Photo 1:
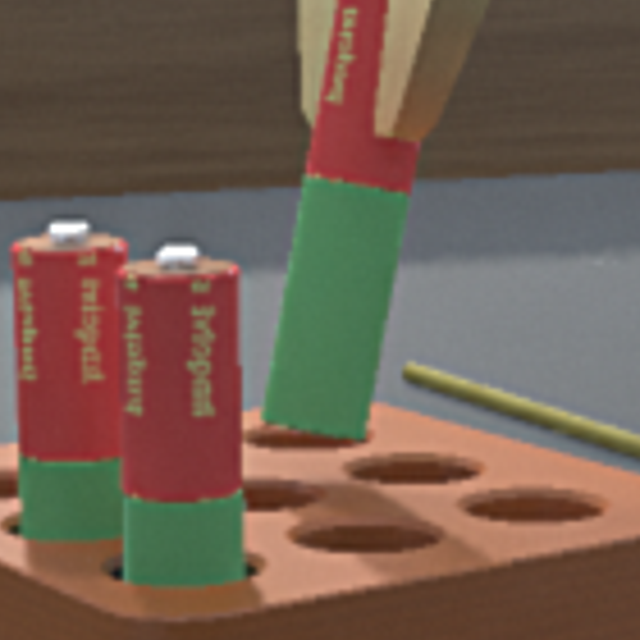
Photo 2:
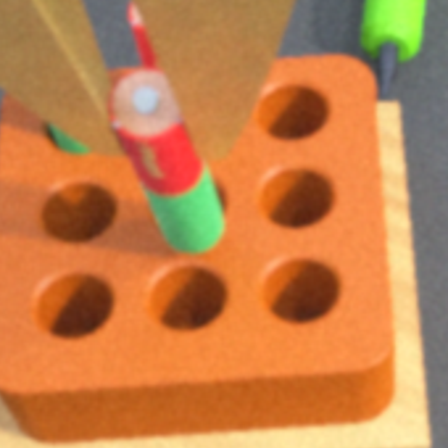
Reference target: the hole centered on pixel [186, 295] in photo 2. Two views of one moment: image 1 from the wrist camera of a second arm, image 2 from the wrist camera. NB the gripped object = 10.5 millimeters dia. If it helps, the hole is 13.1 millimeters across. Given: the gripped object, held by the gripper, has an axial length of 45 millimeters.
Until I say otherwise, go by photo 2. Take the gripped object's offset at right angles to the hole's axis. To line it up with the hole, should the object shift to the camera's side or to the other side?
the camera's side
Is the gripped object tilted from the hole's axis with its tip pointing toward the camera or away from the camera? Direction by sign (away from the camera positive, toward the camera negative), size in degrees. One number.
14
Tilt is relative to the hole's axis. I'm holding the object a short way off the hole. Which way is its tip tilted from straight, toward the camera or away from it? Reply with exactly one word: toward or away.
away
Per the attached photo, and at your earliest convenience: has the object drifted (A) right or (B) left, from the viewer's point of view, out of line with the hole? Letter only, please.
A
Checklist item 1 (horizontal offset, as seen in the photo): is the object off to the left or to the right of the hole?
Right
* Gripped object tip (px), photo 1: (312, 432)
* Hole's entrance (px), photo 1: (413, 468)
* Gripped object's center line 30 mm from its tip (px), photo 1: (367, 130)
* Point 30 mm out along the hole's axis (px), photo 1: (411, 169)
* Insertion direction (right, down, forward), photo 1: [0.02, 0.99, 0.16]
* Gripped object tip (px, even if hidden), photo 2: (192, 225)
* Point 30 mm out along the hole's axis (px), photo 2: (153, 185)
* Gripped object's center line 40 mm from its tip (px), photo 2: (151, 116)
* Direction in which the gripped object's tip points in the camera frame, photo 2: [-0.02, 0.18, 0.98]
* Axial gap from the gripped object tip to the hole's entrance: 4.8 mm
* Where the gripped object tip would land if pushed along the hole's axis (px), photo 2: (197, 241)
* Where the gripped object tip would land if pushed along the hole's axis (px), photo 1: (312, 479)
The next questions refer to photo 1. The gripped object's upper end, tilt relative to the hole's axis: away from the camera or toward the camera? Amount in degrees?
Away, 9 degrees
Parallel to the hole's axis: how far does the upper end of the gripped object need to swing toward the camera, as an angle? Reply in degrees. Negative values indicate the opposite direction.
9
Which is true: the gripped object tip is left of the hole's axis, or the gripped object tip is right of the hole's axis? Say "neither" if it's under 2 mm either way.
Left
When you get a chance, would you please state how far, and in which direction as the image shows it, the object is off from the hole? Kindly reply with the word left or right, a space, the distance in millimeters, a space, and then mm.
left 9.9 mm
